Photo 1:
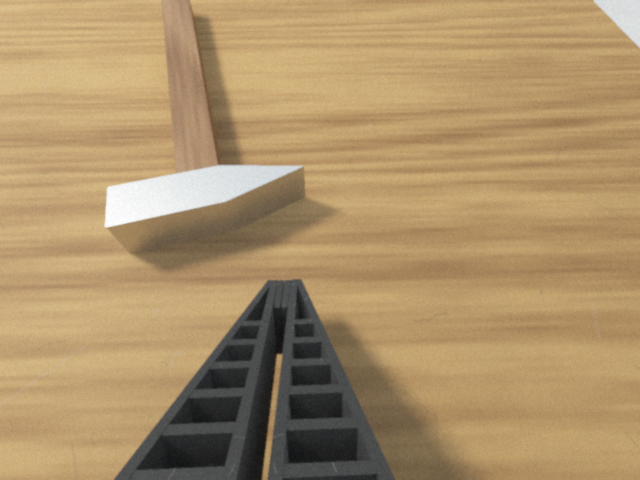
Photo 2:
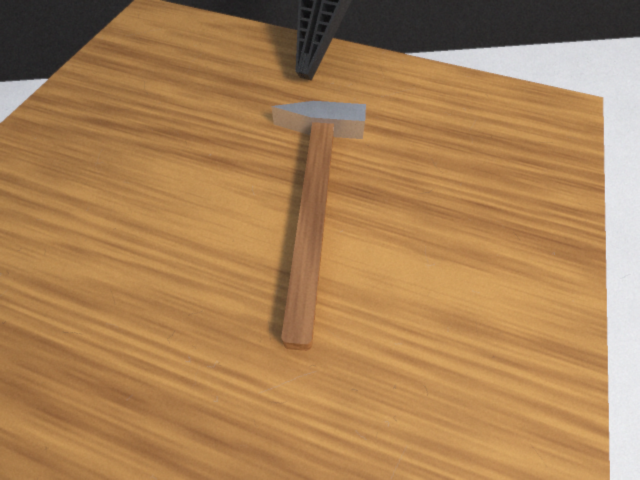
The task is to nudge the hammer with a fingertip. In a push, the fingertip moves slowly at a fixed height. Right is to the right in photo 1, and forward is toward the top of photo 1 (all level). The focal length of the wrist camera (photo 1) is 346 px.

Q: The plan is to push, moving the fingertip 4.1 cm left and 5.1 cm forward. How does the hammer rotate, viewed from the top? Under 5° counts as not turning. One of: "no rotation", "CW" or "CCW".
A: no rotation

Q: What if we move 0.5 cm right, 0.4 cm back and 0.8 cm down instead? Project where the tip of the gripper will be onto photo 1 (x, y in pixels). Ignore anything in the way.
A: (301, 320)
